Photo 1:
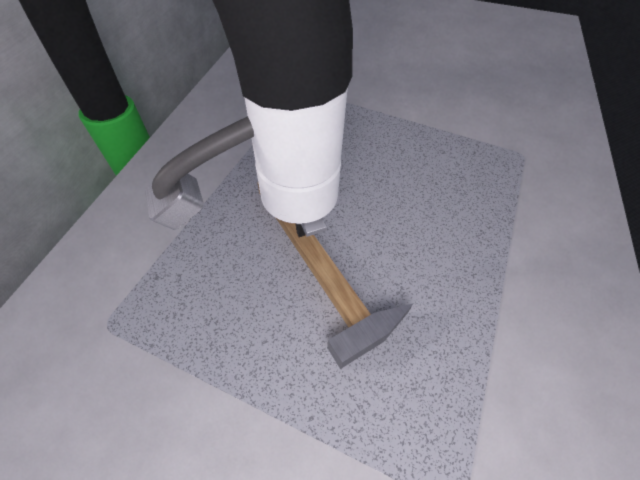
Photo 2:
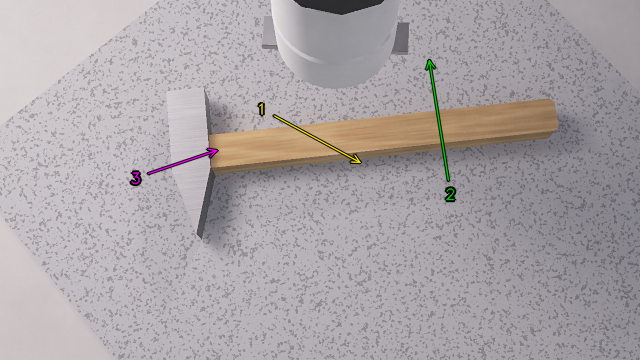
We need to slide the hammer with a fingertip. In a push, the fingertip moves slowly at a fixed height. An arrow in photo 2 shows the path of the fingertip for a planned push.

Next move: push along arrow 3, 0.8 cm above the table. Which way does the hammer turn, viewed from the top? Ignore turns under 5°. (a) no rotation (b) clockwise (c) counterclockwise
a
